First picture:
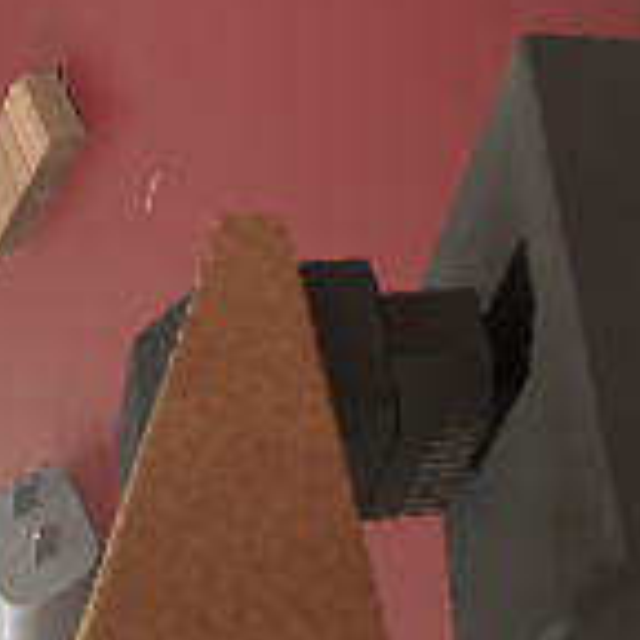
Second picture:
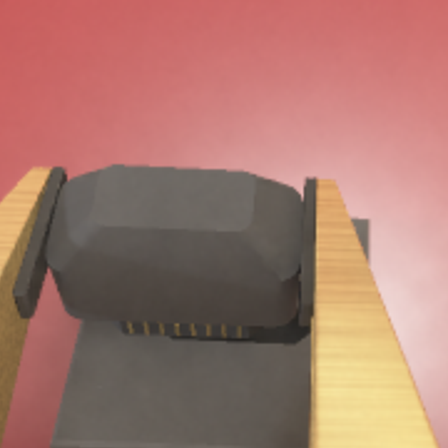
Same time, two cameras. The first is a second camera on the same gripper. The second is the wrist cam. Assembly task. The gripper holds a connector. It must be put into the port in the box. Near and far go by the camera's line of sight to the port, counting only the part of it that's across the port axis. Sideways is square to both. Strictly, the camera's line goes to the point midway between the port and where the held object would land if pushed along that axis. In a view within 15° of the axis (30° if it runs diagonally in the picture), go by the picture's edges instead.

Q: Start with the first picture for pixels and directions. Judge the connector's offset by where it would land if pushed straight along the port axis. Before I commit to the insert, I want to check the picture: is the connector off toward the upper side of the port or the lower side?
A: It's off toward the lower side in the picture.
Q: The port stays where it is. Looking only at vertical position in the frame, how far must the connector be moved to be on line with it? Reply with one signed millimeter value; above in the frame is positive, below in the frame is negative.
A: +3.3 mm
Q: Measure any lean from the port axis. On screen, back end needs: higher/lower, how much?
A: Higher, 5°
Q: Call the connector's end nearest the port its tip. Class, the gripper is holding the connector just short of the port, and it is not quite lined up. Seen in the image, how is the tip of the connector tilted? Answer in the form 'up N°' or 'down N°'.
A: up 5°
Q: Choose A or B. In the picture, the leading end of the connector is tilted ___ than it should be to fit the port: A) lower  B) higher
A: B
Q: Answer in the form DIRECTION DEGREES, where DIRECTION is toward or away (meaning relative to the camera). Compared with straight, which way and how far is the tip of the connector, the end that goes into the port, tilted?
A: away 3
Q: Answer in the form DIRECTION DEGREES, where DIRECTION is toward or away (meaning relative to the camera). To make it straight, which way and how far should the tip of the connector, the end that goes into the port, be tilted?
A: toward 3
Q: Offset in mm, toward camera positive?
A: -5.4 mm
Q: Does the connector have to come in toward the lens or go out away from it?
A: in
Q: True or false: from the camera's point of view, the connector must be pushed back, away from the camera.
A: False
